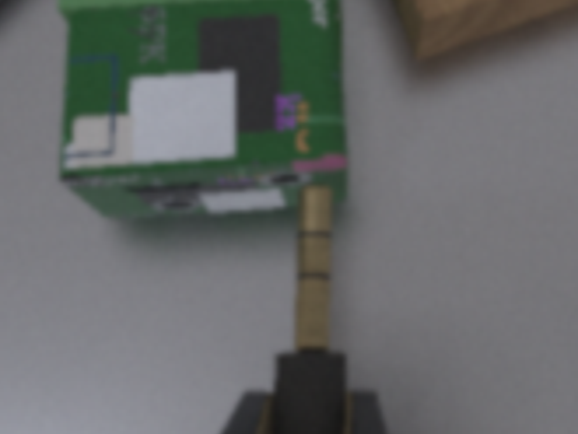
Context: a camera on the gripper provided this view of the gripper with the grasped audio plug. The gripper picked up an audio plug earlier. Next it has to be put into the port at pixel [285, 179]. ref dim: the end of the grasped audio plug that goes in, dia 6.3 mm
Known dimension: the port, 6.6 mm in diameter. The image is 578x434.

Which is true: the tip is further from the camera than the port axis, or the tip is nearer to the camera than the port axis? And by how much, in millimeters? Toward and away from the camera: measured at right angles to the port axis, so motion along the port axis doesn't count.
Can't tell exactly from this view: probably between 11.0 mm nearer and 2.0 mm further. I'd look again from closer, or from another side.

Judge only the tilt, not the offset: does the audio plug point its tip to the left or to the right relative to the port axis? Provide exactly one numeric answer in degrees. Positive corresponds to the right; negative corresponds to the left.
4

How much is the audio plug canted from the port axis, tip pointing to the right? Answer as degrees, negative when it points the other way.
4

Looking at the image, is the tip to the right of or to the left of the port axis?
right

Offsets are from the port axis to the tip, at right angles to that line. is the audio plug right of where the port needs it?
yes
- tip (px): x=315, y=185
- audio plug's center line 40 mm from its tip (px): x=309, y=415
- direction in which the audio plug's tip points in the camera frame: [-0.01, -0.91, 0.41]
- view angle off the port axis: 76°
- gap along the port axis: 3.1 mm
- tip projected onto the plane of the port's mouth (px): x=314, y=169
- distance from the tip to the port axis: 8.3 mm
